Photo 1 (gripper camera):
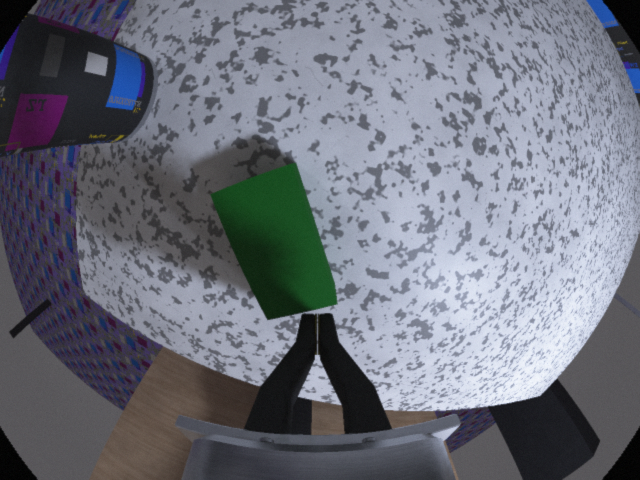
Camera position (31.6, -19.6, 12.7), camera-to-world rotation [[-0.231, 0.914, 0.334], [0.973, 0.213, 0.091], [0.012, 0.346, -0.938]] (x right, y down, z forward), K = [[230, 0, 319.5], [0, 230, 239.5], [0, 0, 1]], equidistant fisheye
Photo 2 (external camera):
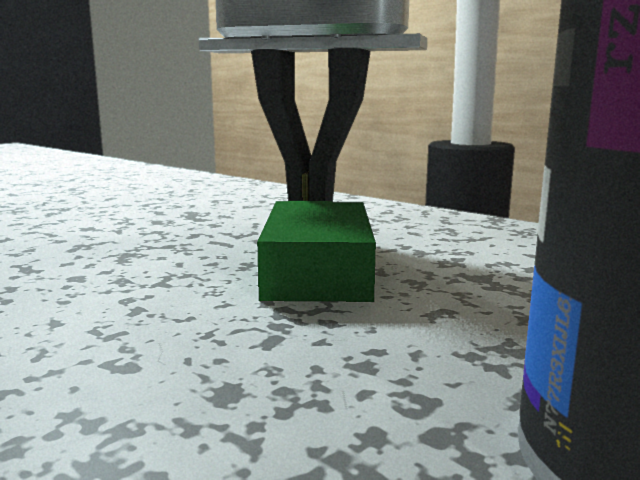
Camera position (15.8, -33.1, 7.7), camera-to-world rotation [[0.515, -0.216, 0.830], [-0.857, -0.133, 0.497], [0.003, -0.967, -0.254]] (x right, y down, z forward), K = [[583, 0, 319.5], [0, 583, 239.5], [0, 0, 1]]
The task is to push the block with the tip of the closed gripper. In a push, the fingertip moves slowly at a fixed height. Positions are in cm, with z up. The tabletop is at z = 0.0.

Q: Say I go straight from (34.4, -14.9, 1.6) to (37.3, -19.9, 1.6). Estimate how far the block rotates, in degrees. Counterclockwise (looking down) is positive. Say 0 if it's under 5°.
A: -26
